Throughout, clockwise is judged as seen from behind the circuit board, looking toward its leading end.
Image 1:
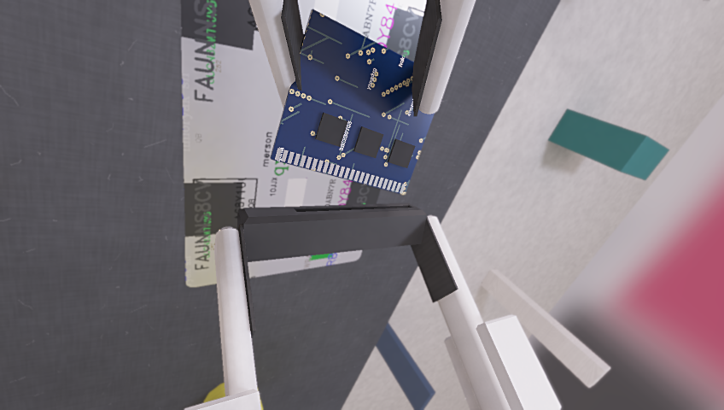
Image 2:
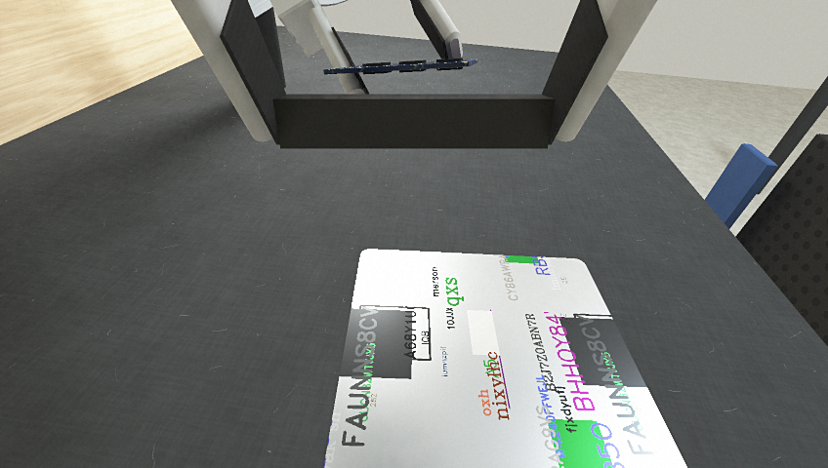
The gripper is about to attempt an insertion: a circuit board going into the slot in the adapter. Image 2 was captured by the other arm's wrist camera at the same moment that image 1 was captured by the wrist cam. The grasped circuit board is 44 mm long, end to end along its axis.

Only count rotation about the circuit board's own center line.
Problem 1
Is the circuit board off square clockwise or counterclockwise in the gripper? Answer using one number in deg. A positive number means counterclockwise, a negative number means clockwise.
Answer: 26
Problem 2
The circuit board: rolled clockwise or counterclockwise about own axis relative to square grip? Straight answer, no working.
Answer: counterclockwise
